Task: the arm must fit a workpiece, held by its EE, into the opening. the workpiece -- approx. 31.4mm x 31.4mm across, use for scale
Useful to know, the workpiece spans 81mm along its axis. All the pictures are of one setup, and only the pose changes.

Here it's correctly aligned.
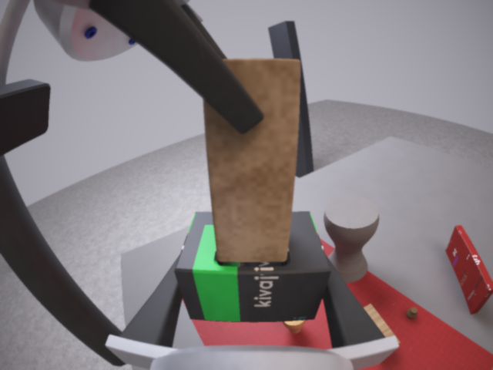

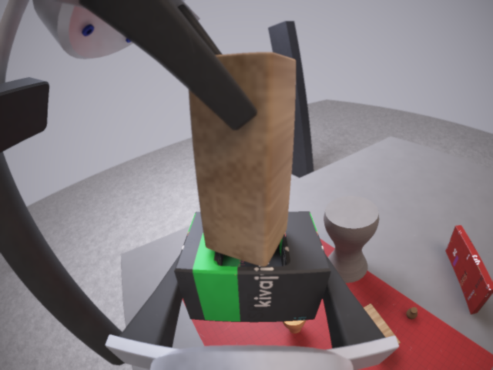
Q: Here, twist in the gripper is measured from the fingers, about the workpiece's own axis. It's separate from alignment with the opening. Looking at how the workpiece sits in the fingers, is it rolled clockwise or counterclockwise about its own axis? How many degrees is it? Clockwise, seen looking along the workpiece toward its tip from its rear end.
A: clockwise, 24 degrees
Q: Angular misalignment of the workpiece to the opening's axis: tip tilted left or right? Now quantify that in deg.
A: 0 degrees
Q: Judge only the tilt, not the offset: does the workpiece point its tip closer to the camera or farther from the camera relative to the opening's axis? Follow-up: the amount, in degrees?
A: 0 degrees
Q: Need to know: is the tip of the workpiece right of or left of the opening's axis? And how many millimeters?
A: left, 2 mm
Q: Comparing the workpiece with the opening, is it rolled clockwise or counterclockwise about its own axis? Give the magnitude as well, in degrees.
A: clockwise, 24 degrees
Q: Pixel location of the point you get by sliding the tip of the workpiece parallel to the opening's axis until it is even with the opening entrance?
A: (247, 241)
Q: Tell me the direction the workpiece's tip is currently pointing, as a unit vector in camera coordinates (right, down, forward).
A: [0.01, 0.90, 0.44]

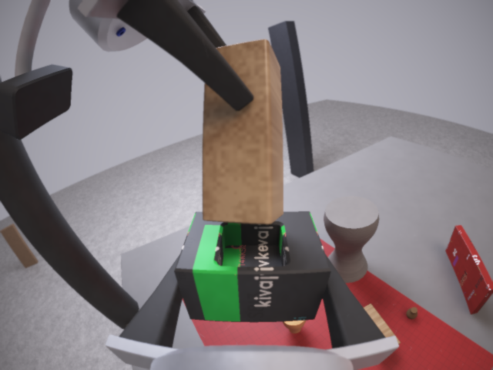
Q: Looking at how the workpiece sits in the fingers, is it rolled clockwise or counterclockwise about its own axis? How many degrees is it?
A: clockwise, 17 degrees
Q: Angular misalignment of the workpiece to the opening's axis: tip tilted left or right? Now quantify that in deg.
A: left, 1 degree
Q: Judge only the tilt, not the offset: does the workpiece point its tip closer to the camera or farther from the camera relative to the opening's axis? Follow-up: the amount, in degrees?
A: closer, 26 degrees
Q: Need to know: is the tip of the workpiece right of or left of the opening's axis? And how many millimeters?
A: left, 3 mm
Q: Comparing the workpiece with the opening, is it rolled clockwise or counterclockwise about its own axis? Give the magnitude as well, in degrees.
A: clockwise, 17 degrees
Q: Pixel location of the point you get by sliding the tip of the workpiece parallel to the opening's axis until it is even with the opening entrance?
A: (246, 238)
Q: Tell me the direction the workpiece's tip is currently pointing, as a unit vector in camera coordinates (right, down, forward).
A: [0.00, 1.00, 0.01]

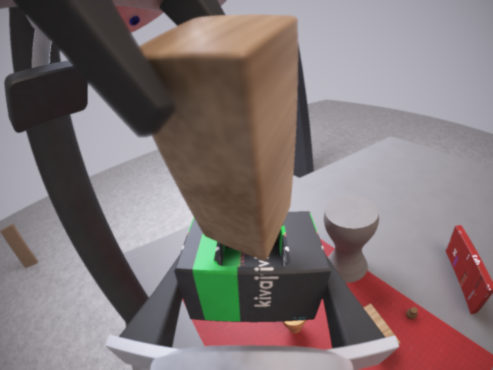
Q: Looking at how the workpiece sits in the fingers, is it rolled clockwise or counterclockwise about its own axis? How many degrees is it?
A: counterclockwise, 2 degrees
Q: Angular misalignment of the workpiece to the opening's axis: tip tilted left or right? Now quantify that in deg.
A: right, 5 degrees
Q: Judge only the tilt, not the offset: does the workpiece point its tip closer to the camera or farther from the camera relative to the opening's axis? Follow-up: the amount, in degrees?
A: farther, 25 degrees
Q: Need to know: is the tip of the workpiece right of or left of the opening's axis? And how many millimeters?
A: left, 2 mm
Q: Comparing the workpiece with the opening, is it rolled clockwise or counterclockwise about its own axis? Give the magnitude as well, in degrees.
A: clockwise, 26 degrees
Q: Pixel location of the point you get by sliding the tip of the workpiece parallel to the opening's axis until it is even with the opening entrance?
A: (248, 243)
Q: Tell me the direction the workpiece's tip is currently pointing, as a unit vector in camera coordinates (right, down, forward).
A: [0.10, 0.62, 0.78]

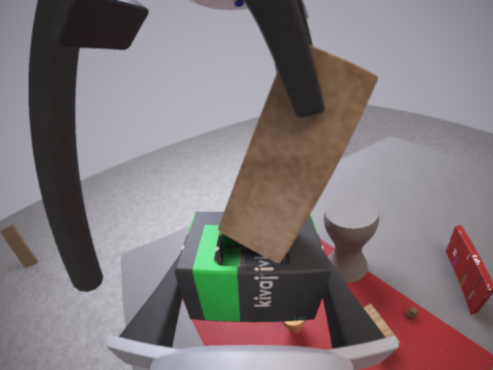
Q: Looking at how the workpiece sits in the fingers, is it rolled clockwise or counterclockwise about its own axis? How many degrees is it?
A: 0 degrees
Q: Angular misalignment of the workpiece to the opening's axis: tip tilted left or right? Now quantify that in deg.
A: left, 20 degrees
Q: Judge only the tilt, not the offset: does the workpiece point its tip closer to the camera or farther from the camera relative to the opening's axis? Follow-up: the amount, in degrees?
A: farther, 1 degree
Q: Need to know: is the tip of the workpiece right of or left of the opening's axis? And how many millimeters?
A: right, 3 mm
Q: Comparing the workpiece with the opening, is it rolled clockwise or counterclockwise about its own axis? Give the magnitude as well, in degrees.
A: clockwise, 20 degrees
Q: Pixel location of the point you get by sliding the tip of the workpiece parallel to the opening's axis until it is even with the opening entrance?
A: (258, 241)
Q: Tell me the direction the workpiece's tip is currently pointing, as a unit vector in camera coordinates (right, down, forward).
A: [-0.33, 0.83, 0.45]

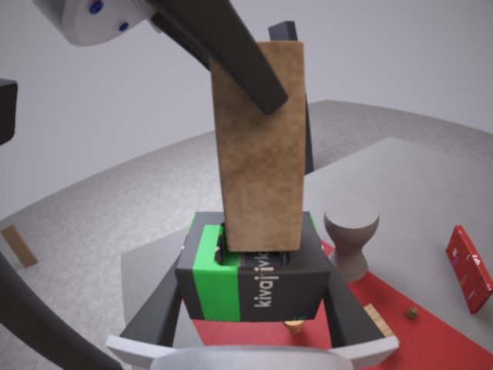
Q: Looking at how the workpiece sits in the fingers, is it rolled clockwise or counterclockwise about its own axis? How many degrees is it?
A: clockwise, 16 degrees
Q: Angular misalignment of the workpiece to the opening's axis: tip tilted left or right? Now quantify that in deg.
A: right, 2 degrees
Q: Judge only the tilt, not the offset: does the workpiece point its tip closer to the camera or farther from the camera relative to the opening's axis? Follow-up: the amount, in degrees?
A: closer, 3 degrees
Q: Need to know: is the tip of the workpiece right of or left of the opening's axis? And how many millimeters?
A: right, 6 mm
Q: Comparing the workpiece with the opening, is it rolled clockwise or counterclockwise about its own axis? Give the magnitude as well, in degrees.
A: clockwise, 2 degrees
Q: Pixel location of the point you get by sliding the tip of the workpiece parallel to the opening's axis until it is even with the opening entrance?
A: (263, 241)
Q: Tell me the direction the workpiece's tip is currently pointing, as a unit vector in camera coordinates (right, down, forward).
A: [0.05, 0.92, 0.40]

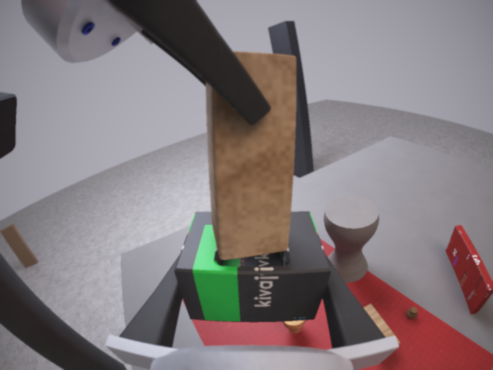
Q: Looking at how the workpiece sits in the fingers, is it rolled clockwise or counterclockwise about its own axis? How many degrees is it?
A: 0 degrees
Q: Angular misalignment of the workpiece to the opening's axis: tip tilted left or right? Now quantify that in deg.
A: 0 degrees
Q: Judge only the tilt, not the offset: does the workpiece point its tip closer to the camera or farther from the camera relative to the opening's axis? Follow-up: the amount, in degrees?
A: closer, 7 degrees
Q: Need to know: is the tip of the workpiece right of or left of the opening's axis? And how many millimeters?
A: left, 2 mm
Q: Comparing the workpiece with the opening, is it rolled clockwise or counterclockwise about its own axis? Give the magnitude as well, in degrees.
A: counterclockwise, 15 degrees
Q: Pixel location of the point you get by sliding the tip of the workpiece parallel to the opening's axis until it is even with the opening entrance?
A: (247, 241)
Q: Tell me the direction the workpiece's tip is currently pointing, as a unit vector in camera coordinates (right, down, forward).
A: [0.01, 0.94, 0.33]
